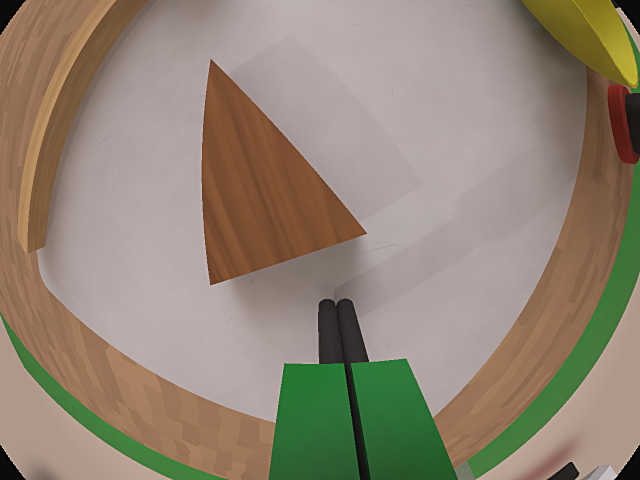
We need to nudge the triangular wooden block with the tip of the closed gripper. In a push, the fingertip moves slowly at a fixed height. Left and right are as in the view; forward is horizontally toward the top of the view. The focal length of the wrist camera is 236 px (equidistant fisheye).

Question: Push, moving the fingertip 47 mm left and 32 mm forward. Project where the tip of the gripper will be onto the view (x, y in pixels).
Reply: (232, 253)

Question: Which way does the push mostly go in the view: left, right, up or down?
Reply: left

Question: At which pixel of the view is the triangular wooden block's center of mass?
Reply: (259, 188)

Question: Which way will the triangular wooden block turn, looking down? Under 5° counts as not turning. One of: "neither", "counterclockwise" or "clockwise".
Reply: clockwise
